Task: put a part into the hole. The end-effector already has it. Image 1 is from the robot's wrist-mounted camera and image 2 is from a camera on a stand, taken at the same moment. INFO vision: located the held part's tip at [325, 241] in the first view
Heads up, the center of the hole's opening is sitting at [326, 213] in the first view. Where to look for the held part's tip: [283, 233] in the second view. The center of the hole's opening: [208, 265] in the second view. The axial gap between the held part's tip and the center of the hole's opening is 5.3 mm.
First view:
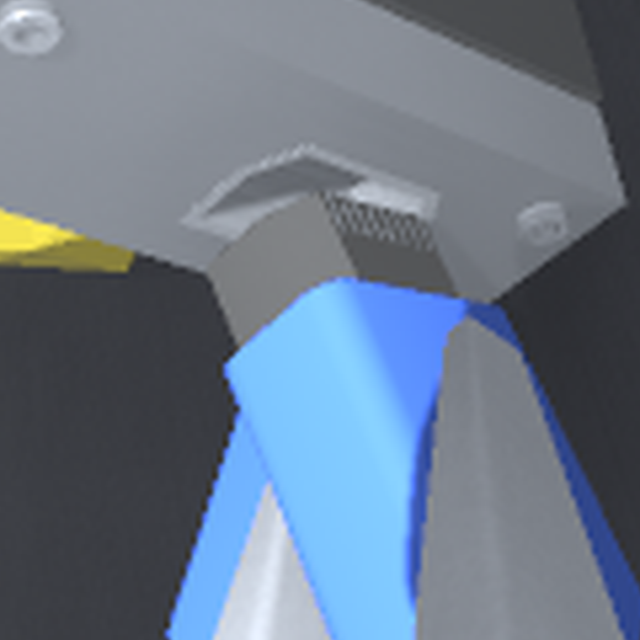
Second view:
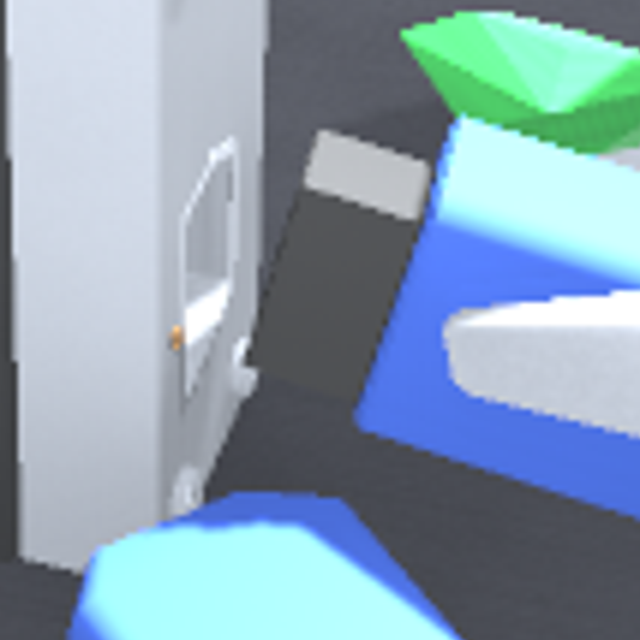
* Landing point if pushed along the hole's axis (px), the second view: [217, 219]
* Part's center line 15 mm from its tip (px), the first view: [393, 392]
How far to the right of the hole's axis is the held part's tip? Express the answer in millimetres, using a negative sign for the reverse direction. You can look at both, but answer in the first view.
-0.4
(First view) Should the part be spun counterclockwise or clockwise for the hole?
Counterclockwise
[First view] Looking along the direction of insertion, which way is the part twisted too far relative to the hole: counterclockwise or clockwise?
clockwise
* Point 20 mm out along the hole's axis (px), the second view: [460, 320]
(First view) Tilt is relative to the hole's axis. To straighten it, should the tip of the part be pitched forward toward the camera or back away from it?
The tip should be pitched back away from the camera.
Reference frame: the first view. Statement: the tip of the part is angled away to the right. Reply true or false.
false
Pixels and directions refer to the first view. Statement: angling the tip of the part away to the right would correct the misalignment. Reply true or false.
true
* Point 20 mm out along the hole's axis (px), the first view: [362, 412]
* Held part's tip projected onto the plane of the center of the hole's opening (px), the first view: [316, 190]
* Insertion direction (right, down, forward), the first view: [-0.17, -0.82, 0.54]
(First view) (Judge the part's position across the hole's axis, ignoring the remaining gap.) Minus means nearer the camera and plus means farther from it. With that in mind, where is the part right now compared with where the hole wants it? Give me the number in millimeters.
-3.6 mm
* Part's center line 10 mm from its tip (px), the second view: [408, 273]
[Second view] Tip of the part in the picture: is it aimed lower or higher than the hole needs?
higher
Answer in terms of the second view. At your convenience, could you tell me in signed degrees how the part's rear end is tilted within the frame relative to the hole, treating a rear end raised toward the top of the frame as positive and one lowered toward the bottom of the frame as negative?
-5.5°
